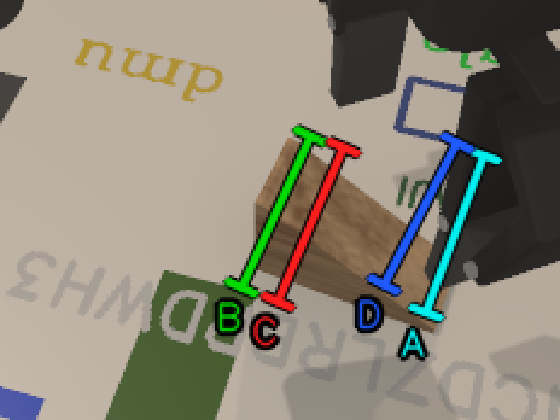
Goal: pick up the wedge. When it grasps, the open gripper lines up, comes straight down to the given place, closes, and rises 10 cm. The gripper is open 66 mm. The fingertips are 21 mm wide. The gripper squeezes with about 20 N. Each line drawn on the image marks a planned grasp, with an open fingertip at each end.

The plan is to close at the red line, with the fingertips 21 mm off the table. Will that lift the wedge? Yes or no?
Yes
